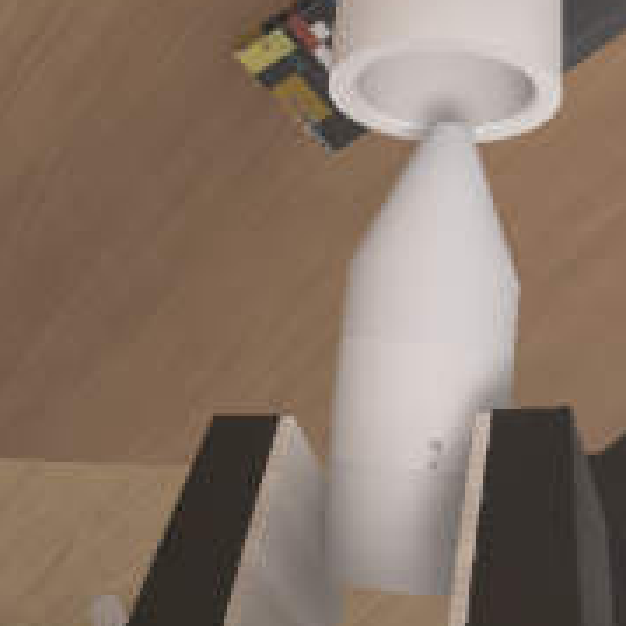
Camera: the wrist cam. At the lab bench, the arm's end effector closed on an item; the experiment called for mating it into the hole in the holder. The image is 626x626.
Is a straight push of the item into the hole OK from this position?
Not yet. Swing the item's rear end 5.2° right and 8.4° towards the camera, pivoting on its leading end. Shift the item 0.8 mm left and 6.0 mm towards the camera. Then push it straight in.
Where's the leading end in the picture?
(451, 128)
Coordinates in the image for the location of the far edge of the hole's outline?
(443, 132)
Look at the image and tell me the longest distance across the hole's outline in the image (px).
179
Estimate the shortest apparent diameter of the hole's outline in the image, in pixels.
79
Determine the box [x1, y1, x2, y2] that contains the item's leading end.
[430, 122, 471, 134]
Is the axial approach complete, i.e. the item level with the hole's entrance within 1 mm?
yes
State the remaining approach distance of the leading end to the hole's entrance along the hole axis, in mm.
0.9 mm
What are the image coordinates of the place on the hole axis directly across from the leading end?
(444, 104)
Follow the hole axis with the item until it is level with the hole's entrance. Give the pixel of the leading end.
(451, 120)
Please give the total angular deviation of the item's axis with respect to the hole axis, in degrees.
9.9
